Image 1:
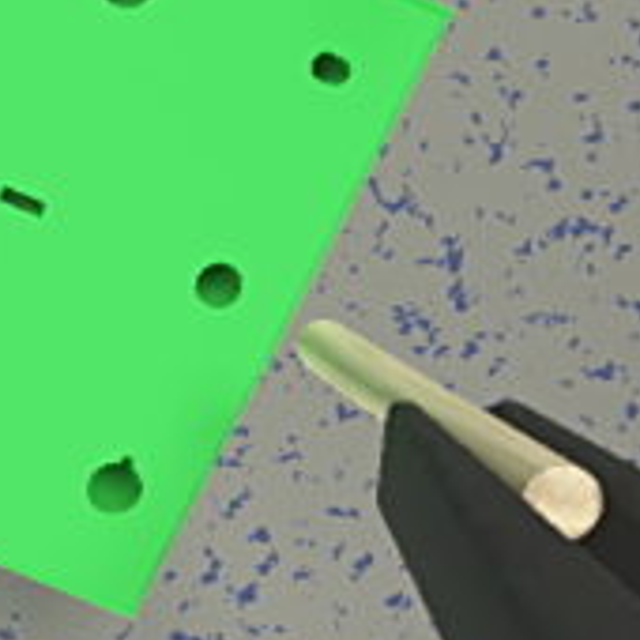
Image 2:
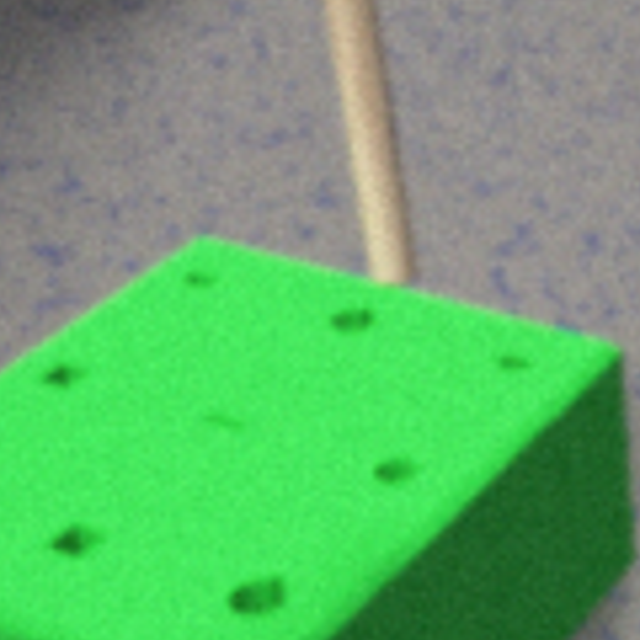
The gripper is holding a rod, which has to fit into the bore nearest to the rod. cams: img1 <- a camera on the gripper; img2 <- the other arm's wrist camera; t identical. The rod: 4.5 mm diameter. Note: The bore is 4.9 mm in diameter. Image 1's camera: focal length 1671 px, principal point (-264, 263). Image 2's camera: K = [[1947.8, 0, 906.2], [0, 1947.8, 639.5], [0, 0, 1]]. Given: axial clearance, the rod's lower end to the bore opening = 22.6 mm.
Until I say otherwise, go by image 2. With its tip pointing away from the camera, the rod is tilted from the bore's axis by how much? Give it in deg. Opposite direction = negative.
-6
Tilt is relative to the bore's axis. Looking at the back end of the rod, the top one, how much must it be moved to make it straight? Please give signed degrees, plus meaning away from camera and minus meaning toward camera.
-6°
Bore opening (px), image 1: (219, 285)
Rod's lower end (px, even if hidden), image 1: (320, 343)
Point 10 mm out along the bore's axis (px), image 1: (247, 312)
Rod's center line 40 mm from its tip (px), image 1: (506, 466)
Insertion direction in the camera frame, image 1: [0.02, -0.24, 0.97]
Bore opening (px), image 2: (396, 470)
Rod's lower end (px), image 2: (395, 280)
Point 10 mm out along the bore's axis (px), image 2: (383, 391)
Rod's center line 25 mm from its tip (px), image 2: (354, 26)
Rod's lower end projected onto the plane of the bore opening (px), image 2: (424, 467)
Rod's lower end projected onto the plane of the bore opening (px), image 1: (247, 278)
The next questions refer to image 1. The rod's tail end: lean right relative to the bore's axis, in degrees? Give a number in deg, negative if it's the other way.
-2
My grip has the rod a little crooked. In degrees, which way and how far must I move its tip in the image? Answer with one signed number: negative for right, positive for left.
2°
